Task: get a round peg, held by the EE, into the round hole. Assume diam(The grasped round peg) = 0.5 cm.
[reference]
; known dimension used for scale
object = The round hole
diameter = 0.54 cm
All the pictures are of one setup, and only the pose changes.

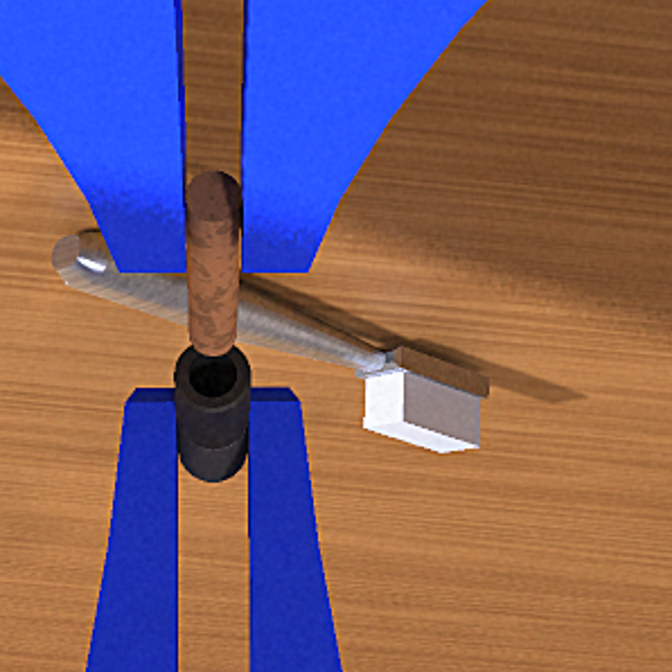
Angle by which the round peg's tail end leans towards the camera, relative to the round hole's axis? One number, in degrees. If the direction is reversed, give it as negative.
0.1
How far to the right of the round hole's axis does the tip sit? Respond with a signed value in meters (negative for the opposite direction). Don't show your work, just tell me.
0.000

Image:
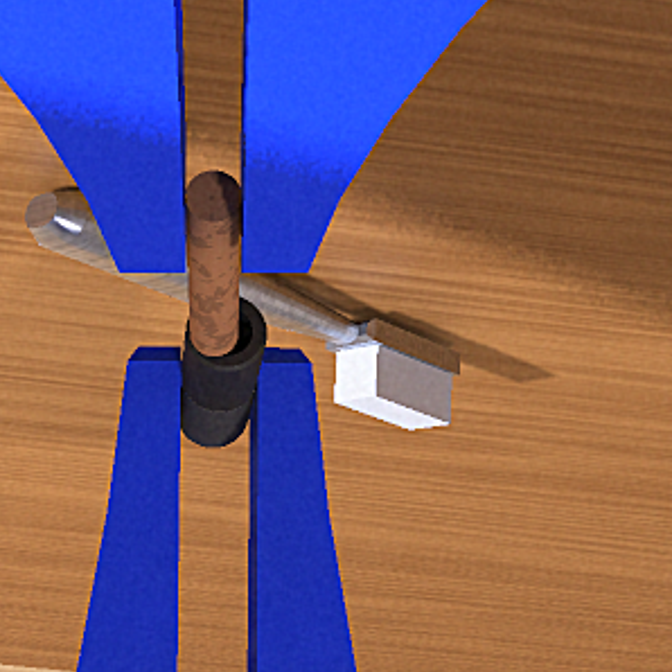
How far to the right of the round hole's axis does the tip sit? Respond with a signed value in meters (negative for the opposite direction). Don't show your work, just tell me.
-0.001

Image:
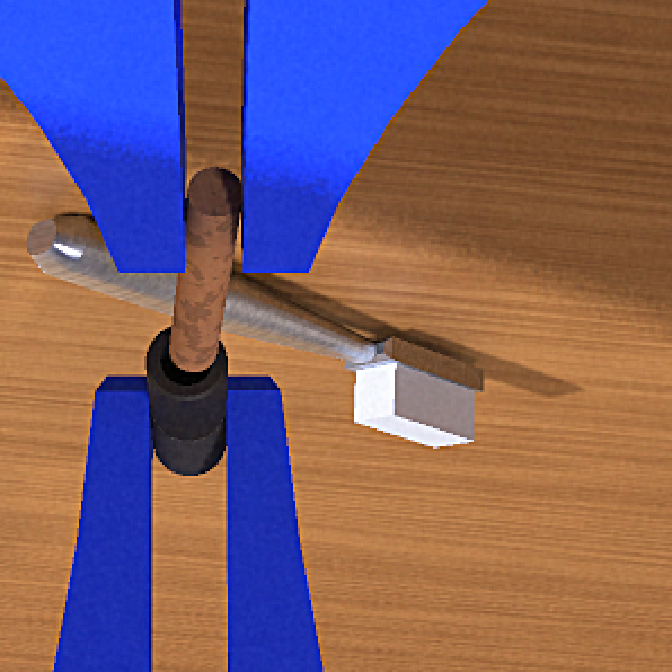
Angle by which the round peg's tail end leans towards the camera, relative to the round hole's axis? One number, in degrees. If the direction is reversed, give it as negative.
-3.4
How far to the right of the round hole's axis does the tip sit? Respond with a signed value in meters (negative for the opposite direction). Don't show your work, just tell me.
0.001

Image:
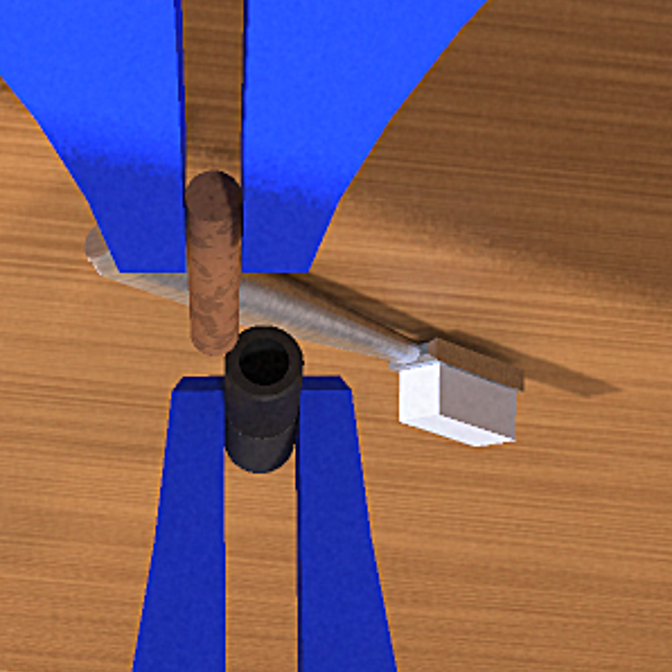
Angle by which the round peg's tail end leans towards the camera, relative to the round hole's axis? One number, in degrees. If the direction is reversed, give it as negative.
0.1
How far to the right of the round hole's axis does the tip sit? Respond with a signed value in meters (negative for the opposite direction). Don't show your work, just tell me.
-0.005

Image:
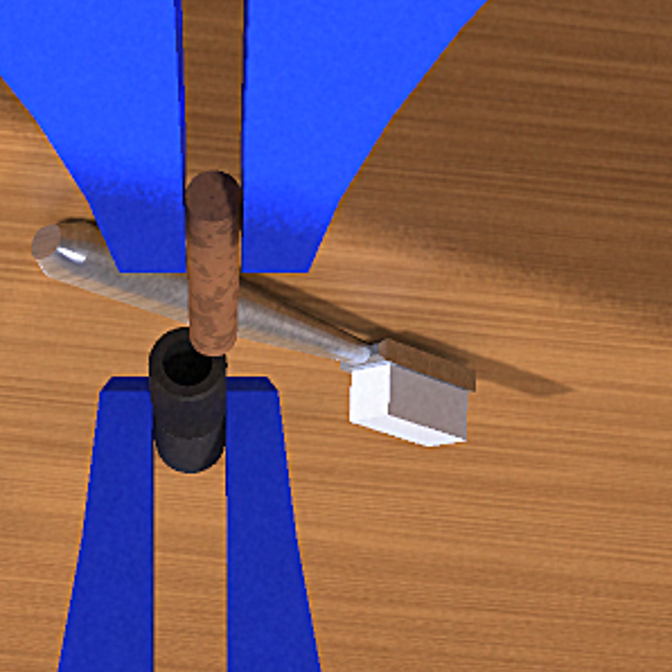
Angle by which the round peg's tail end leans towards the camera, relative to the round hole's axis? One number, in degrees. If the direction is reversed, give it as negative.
0.0
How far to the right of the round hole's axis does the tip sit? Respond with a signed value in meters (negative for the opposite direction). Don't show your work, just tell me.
0.003

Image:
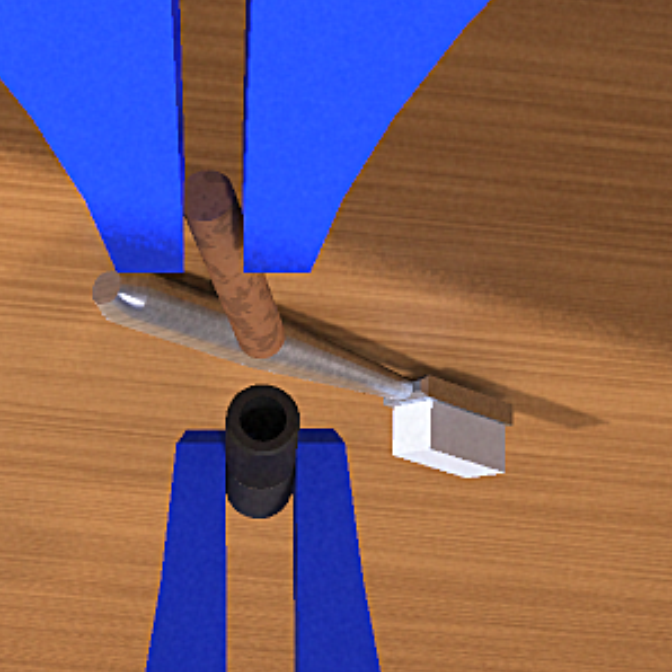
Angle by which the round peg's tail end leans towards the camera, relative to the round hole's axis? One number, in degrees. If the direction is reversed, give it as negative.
-0.2
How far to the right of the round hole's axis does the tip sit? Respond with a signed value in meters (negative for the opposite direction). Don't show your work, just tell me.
-0.001
